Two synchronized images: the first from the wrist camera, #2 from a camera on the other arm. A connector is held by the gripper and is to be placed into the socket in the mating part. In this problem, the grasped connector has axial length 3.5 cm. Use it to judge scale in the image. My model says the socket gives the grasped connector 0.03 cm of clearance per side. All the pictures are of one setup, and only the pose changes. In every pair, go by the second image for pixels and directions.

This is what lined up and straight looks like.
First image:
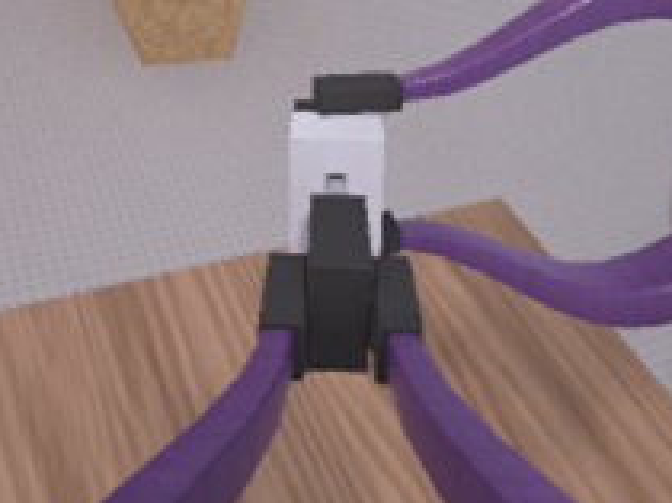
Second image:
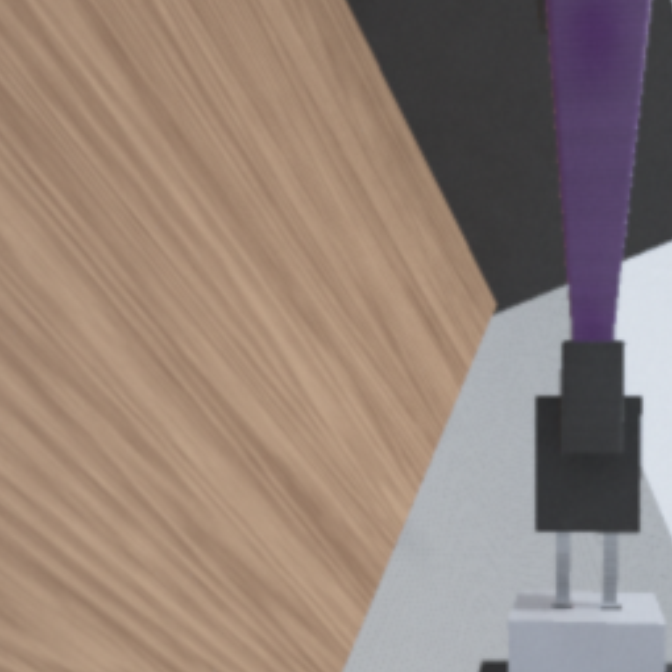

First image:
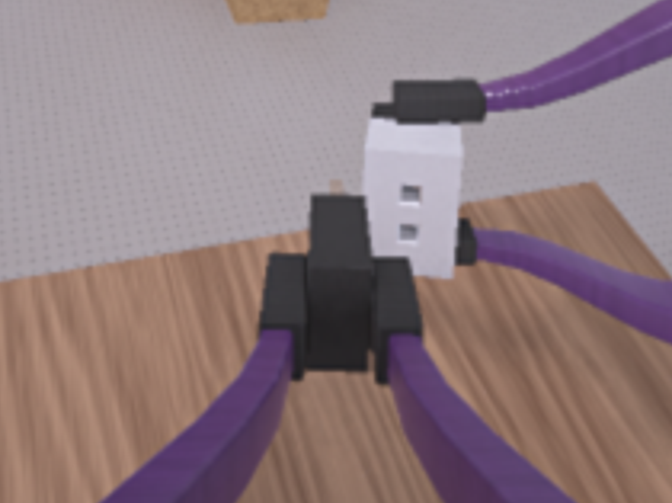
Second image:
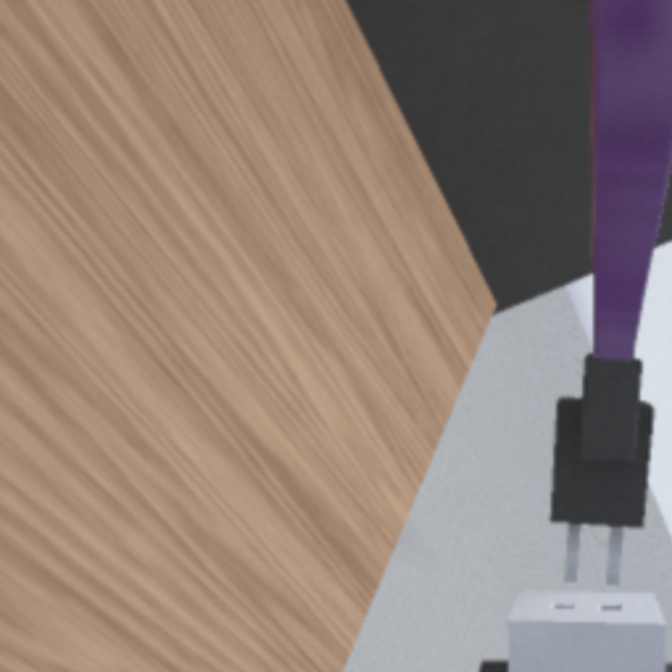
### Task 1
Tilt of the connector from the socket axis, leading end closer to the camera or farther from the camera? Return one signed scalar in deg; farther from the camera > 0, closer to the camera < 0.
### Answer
7
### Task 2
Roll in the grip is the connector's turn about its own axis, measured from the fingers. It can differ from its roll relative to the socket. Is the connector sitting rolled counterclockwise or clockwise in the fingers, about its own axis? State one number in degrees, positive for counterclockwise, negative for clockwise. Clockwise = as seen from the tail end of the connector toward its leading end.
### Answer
0
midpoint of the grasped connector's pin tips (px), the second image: (591, 581)
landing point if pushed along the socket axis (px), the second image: (591, 585)

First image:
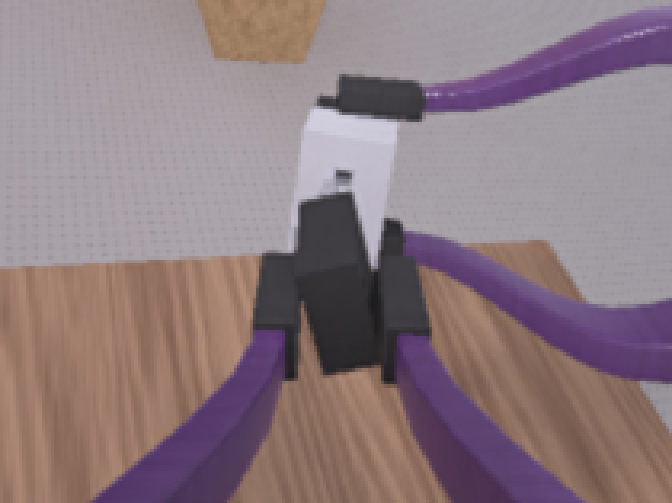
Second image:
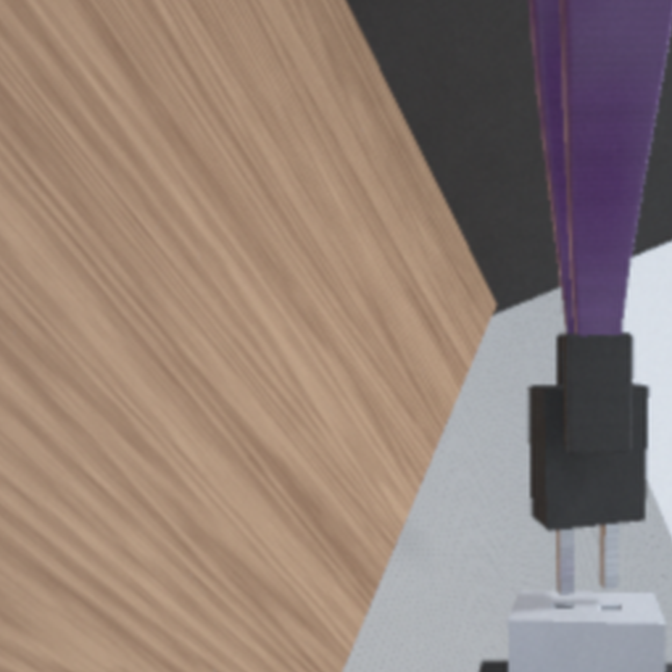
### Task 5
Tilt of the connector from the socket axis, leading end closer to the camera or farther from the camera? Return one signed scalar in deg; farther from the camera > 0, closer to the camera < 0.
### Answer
8
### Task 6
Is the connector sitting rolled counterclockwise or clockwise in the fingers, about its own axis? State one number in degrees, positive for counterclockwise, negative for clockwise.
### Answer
15
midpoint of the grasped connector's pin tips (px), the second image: (587, 589)
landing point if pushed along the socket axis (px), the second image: (587, 605)

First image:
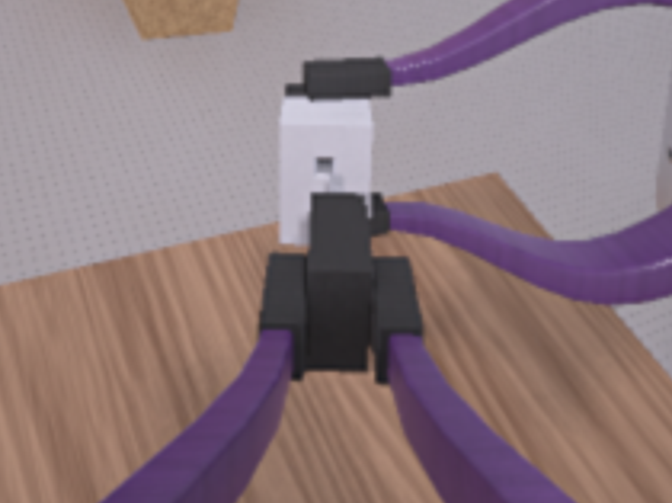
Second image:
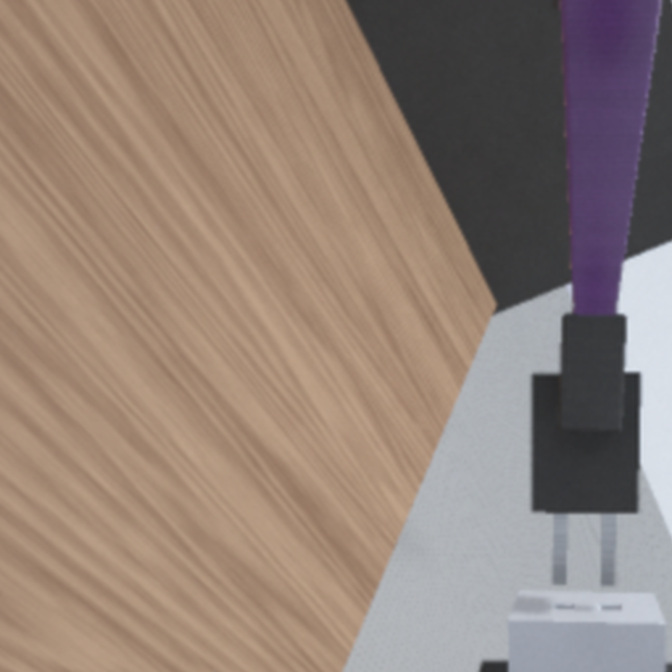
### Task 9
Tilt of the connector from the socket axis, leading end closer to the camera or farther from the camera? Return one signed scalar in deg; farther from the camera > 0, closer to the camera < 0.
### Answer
0
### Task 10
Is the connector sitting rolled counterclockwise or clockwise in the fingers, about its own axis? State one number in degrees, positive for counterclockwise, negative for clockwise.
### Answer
0
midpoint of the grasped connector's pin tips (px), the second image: (583, 584)
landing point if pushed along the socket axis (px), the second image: (583, 609)

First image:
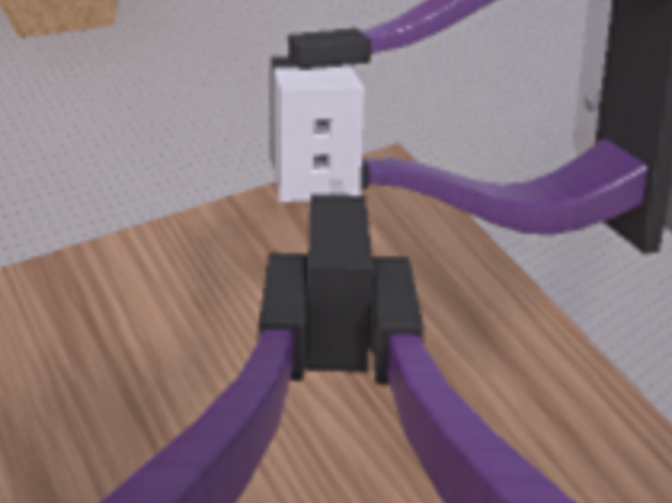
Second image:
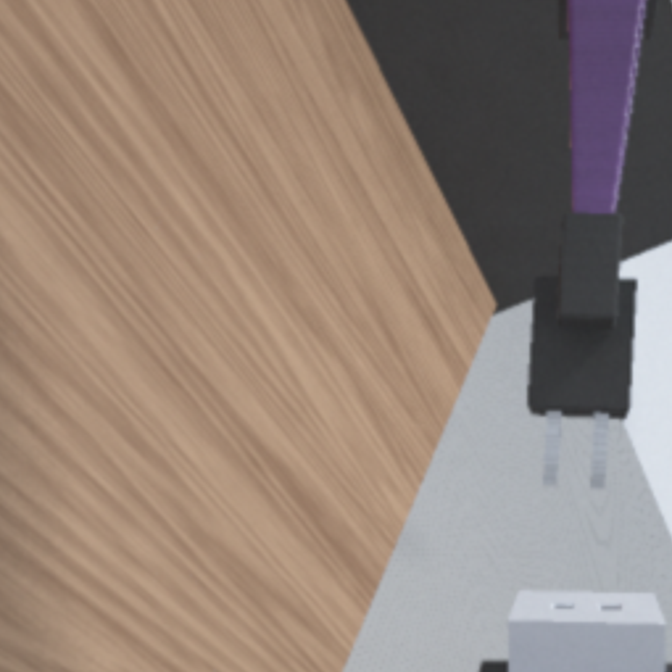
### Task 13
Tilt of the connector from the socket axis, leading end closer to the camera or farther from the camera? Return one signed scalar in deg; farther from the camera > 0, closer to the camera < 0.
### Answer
-10
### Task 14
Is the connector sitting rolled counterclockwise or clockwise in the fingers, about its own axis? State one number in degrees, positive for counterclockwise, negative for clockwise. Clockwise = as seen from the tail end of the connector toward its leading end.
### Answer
0
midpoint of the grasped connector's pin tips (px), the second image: (573, 486)
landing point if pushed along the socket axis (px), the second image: (572, 604)
